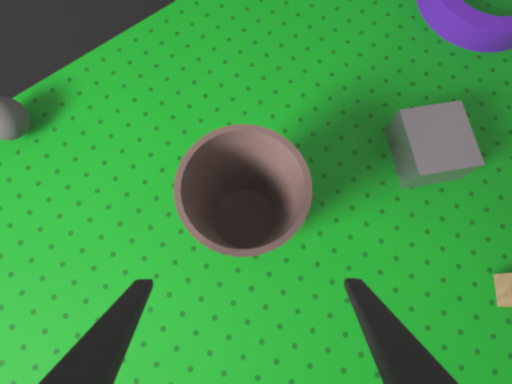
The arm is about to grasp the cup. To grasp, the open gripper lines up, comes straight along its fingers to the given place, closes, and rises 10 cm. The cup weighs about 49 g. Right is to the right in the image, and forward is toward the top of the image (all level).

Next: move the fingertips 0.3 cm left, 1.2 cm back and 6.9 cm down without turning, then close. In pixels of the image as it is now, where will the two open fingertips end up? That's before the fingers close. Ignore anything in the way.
[175, 310] and [310, 310]

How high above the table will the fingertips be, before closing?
2.9 cm

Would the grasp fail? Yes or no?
Yes

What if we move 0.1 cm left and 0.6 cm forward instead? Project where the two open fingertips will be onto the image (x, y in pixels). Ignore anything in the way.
[152, 267] and [341, 267]

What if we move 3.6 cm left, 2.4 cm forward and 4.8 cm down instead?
[112, 241] and [255, 241]
